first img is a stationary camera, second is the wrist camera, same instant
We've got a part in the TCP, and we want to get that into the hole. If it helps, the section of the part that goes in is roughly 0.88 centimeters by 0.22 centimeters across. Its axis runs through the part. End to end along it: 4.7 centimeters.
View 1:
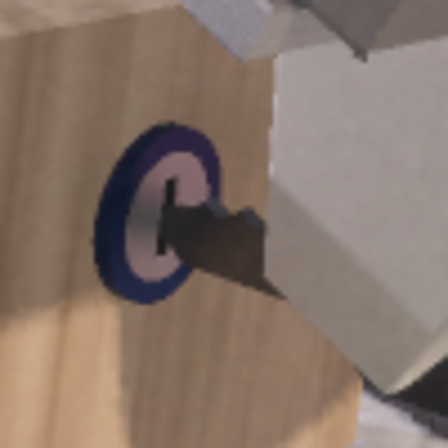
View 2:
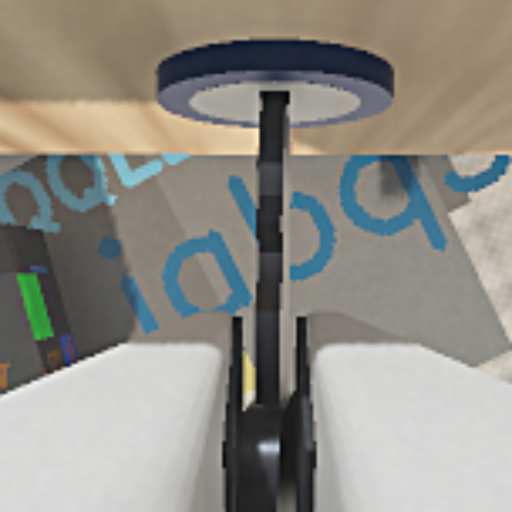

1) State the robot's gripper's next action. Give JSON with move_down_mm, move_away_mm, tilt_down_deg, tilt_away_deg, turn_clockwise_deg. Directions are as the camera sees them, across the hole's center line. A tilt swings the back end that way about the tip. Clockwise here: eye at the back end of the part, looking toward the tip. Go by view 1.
{"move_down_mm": 0.0, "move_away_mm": 0.0, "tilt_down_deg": 0, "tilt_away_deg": 0, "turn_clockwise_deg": 6}
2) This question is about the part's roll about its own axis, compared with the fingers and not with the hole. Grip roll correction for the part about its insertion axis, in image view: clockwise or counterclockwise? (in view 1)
clockwise
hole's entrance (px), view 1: [166, 216]
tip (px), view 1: [167, 216]
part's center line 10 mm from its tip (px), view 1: [240, 241]
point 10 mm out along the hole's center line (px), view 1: [239, 241]
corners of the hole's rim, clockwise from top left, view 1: [165, 178], [178, 175], [167, 253], [154, 257]
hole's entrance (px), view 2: [274, 104]
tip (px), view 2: [274, 105]
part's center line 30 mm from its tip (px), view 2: [272, 446]
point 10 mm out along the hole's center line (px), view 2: [274, 220]
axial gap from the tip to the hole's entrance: 0 mm
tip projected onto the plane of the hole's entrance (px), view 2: [274, 104]
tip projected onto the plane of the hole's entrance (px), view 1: [166, 216]
